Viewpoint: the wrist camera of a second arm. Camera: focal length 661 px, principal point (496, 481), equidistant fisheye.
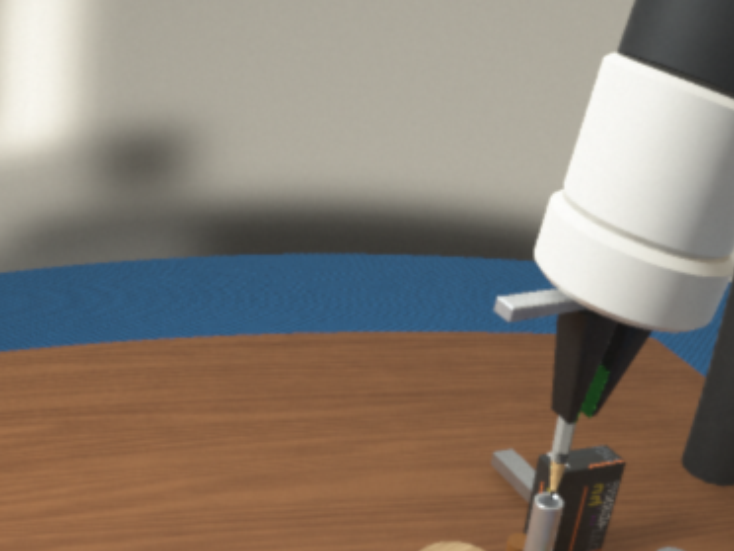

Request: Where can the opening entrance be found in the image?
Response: (549, 500)
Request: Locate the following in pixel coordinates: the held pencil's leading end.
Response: (551, 499)
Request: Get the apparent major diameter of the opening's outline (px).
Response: 21
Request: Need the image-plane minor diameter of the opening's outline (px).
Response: 12
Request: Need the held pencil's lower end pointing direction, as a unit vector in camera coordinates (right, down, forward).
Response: [-0.14, 0.88, 0.46]
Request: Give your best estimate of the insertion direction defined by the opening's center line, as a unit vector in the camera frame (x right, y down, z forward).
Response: [-0.14, 0.84, 0.53]
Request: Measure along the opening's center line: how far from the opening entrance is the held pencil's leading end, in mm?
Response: 1.1 mm
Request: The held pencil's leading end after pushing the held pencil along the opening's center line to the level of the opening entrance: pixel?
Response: (551, 500)
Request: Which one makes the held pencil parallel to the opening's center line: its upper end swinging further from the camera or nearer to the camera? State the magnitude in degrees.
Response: 5° nearer
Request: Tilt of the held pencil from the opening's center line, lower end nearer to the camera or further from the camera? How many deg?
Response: 5° nearer
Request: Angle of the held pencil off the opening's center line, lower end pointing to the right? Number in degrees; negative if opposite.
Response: 1
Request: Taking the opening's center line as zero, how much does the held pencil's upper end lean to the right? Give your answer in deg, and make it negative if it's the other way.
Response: -1
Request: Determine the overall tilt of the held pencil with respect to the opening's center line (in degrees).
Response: 5
